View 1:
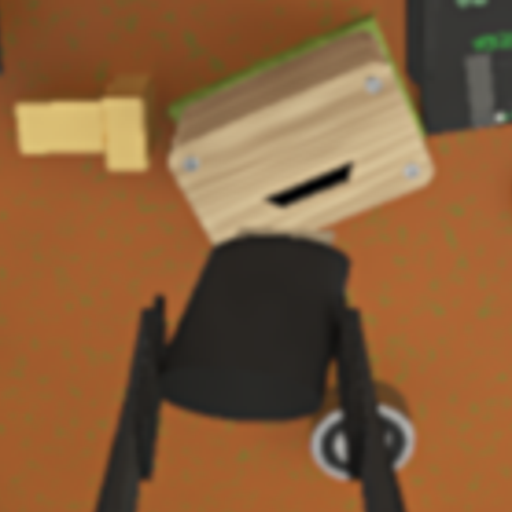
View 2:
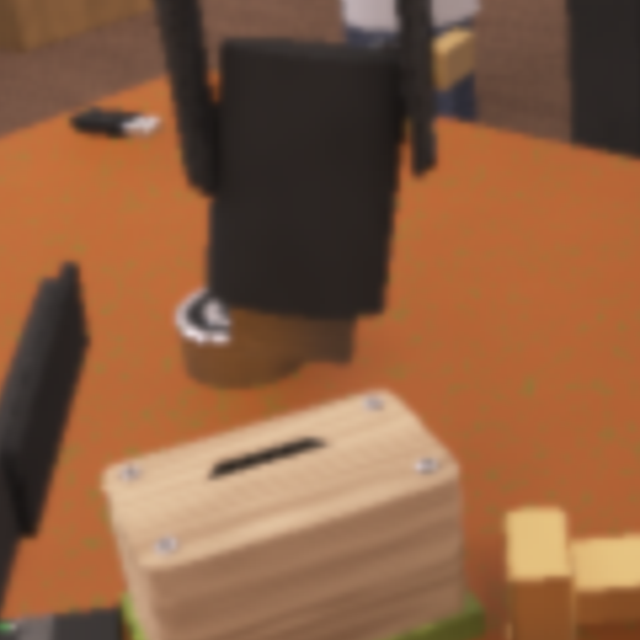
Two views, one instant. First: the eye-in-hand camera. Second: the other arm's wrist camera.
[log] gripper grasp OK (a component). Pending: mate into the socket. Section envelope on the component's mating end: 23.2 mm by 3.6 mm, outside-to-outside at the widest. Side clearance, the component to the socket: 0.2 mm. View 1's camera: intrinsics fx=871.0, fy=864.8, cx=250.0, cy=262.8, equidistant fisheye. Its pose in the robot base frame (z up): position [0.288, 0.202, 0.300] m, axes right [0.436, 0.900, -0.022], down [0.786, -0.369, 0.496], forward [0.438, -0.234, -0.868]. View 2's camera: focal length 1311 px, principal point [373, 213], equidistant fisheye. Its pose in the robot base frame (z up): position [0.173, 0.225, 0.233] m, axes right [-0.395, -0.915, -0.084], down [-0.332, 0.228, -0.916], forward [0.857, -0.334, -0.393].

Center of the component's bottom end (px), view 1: [287, 234]
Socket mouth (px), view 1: [311, 187]
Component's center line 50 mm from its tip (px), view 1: [244, 367]
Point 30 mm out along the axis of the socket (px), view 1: [316, 242]
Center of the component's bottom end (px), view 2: [289, 355]
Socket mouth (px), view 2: [266, 456]
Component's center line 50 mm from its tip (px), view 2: [312, 94]
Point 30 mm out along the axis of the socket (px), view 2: [246, 318]
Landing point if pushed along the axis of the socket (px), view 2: [301, 445]
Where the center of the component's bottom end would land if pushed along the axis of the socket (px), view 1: [286, 199]
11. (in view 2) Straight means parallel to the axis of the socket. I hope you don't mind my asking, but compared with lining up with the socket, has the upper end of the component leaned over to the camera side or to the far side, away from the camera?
Far side
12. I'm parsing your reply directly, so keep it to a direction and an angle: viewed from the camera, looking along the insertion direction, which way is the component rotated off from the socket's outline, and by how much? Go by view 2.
clockwise 23°
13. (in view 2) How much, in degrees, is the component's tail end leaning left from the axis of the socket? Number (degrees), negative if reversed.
-11
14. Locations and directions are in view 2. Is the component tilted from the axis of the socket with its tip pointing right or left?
Left
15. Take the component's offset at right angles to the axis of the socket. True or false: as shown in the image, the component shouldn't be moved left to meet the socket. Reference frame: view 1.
True
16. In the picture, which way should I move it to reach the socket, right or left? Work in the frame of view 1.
right
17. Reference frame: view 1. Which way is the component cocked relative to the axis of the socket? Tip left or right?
Right
